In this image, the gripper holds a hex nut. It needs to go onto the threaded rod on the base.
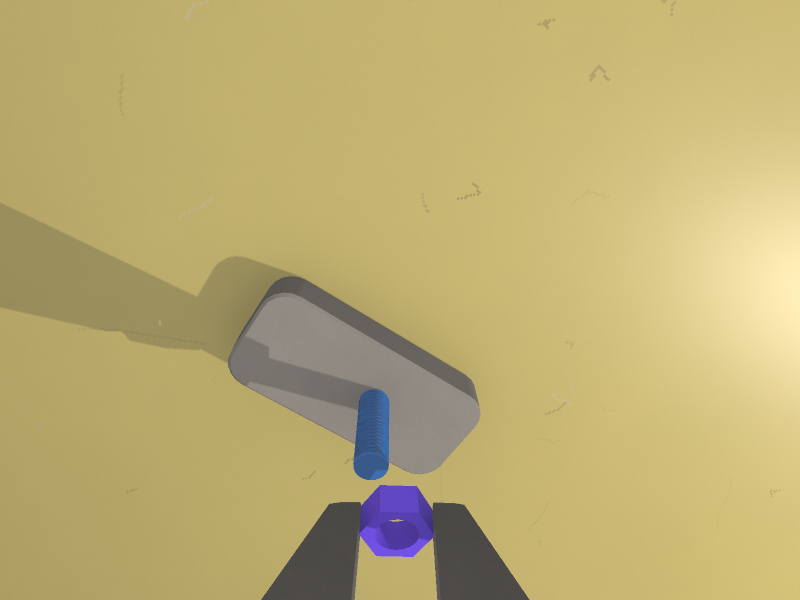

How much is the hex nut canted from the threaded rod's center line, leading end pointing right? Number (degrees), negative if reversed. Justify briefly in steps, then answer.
Leading end at [396, 506]
10 mm back along its center line: [397, 549]
If it were straight, that would be at [396, 546]
The difference has a component of 1.1 px right
At about 5.29 px/mm, that's 1.1 / 5.29 = 0.2 mm
Its rear end leans asin(0.2 / 10) = 1° that way, so its leading end points left
So: -1

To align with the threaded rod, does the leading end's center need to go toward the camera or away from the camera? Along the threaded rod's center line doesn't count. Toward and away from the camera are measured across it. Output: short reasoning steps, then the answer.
Leading end at [396, 506], threaded rod at [370, 467]
Gap along the axis ≈ 8.9 mm
Pushed straight on, it lands at [395, 476]
Its miss has a component of 9.3 px away from the camera
Scale that way ≈ 3.62 px/mm
Offset = 9.3 / 3.62 = 2.6 mm
So: Toward

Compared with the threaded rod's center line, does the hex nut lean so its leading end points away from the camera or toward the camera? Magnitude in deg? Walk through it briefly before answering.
If it were straight, the hex nut would be seen about 44° from end-on
It's seen about 49° from end-on
Its rear end leans 49 - 44 = 5° away from the camera, so its leading end points toward the camera
So: Toward, 5°

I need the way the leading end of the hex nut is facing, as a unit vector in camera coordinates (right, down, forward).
[-0.03, -0.49, 0.87]
